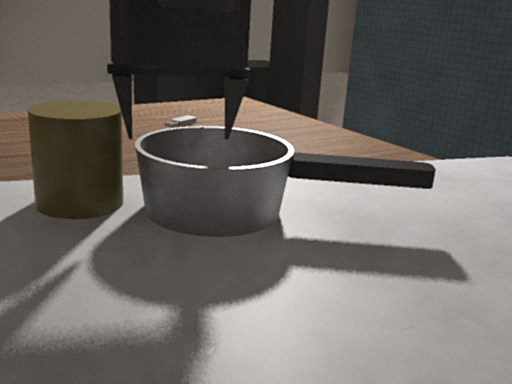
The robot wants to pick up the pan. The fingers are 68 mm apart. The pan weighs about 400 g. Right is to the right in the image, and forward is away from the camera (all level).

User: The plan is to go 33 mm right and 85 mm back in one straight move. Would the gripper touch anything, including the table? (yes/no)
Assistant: no
